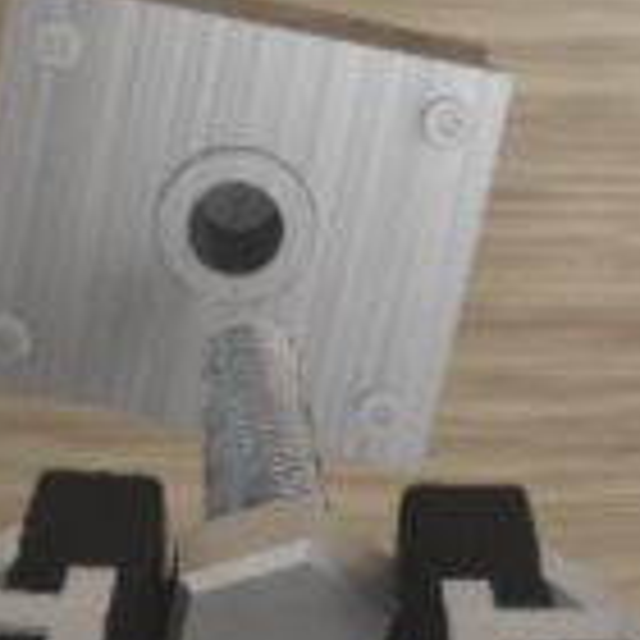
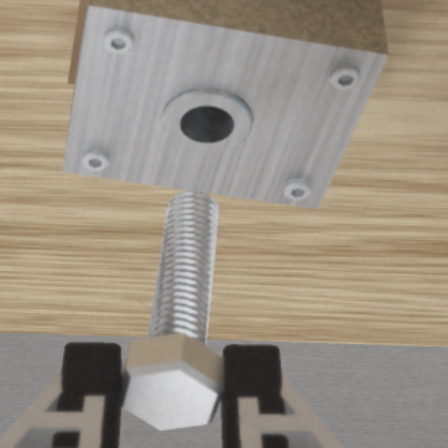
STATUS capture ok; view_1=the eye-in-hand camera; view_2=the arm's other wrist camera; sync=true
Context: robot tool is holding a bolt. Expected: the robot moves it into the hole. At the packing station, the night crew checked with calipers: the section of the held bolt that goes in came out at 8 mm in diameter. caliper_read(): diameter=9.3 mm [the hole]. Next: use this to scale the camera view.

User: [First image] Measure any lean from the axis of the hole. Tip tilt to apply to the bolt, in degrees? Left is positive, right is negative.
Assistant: -3.3°
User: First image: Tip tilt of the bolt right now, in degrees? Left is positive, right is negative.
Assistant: +3.3°
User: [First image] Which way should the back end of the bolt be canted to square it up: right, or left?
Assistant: It should be canted left.
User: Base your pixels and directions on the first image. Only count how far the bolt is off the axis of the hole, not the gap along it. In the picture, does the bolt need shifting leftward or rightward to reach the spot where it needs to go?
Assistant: It needs shifting leftward.
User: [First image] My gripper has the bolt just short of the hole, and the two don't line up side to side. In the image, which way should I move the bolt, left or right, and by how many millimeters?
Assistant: Left, 1.7 mm
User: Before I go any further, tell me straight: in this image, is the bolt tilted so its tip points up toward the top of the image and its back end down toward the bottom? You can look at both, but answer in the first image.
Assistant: Yes
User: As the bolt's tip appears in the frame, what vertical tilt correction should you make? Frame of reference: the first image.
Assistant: Tip tilted down
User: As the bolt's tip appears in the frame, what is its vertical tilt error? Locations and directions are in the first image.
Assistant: Tip tilted up
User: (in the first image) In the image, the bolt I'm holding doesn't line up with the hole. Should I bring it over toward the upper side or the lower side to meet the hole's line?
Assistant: upper
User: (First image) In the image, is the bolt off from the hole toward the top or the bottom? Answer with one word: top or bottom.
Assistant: bottom
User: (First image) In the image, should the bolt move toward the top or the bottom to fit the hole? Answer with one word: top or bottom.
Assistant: top
